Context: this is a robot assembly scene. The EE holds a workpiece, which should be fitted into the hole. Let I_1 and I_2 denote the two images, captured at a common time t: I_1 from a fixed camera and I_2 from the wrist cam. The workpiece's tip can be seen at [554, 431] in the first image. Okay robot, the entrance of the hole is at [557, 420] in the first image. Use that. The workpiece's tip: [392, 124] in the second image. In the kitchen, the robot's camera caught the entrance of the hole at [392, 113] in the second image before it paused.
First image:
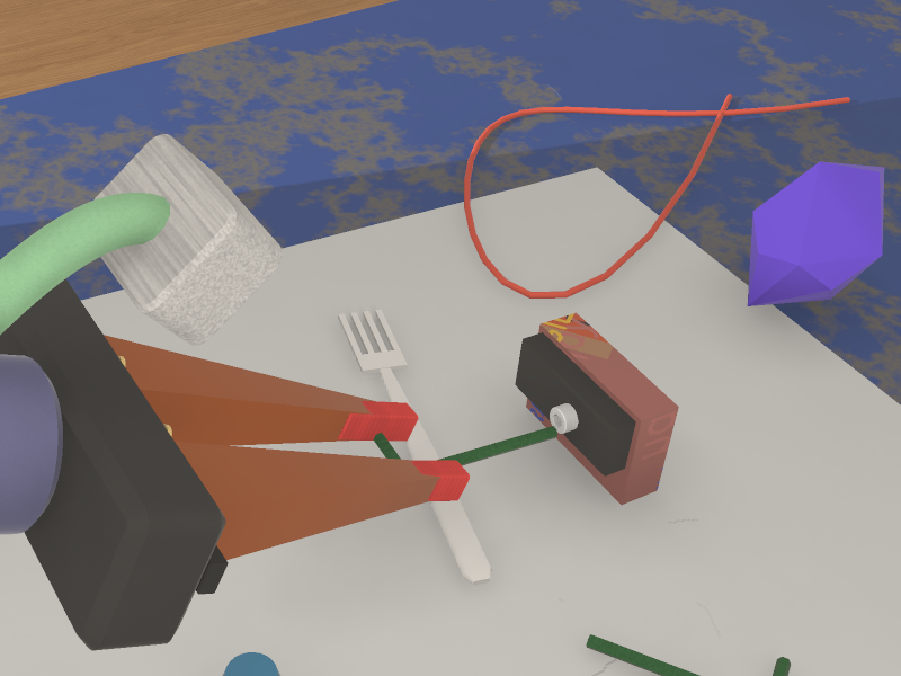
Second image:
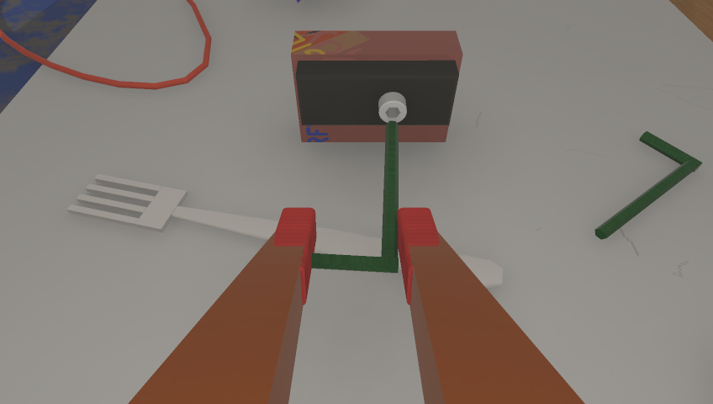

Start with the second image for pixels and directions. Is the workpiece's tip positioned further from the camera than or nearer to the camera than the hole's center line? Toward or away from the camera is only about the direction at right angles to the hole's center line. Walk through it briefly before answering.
The second image: tip at [392, 124], hole at [392, 113]
The first image: tip at [554, 431], hole at [557, 420]
Let g be the gap along the axis, d the offset away from the second image's camera, and s the offset to the right in the second image
s ≈ -0.6 mm
In the second image it looks 4.1 mm out along the axis: 0.61 g + 0.79 d = 4.1
In the first image it looks 2.2 mm out along the axis: 0.85 g + 0.34 d - 0.39 s = 2.2
Solving: g = 0.3 mm, d = 4.9 mm
Answer: Further
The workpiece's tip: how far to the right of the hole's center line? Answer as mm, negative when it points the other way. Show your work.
Tip at [392, 124], hole at [392, 113]
Gap along the axis ≈ 0.2 mm
Pushed straight in, it lands at [392, 124]
Its miss has a component of 1.7 px to the left
Scale that way ≈ 2.81 px/mm
Offset = 1.7 / 2.81 = 0.6 mm
Answer: -0.6
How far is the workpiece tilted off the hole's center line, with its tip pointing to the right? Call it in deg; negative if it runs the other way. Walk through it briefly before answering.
Tip at [392, 124]
50 mm back along its center line: [390, 235]
If it were straight, that would be at [401, 235]
The difference has a component of 11.5 px to the left
At about 3.51 px/mm, that's 11.5 / 3.51 = 3.3 mm
Its back end leans asin(3.3 / 50) = 4° that way, so its tip points to the right
Answer: 4
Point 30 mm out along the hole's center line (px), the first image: [487, 445]
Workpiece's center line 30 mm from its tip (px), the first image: [482, 453]
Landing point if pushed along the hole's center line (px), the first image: [555, 431]
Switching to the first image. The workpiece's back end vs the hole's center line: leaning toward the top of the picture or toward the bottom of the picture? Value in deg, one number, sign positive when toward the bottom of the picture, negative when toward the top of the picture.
-3
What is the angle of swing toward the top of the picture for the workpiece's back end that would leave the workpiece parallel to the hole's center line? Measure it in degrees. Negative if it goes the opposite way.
-3
